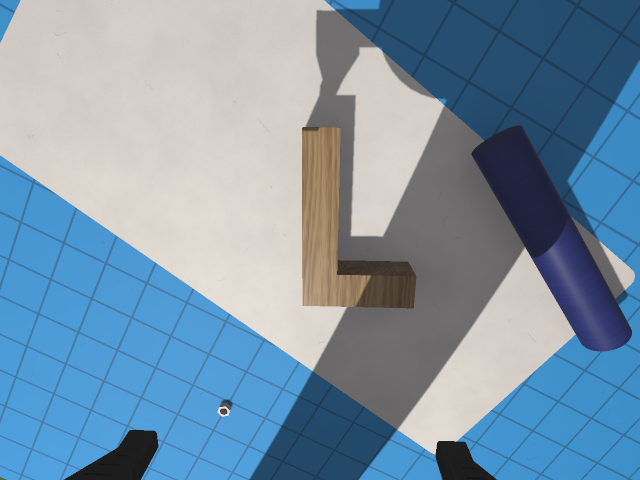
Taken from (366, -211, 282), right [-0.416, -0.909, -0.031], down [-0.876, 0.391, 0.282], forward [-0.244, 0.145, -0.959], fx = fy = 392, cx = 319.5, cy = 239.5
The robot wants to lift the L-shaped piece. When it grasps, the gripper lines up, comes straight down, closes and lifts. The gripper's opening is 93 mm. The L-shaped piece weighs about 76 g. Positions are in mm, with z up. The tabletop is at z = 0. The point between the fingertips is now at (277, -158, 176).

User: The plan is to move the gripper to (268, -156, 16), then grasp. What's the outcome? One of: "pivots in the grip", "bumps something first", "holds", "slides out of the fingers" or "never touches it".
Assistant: bumps something first

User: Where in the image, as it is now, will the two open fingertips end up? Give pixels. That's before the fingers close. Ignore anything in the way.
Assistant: (255, 282) and (382, 285)
